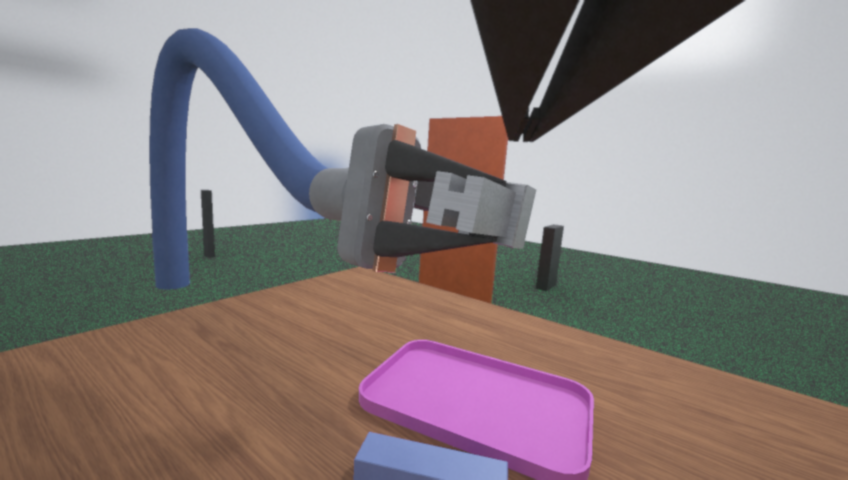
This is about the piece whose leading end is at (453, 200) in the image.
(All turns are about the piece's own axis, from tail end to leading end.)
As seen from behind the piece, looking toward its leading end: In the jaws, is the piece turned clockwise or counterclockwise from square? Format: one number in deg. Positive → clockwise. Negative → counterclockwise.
-3
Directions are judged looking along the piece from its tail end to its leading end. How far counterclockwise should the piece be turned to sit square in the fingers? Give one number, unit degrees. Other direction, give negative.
-3
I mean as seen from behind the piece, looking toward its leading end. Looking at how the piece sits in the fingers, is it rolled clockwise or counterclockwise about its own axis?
counterclockwise
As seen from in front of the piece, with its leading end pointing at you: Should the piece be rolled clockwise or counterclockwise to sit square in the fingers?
counterclockwise
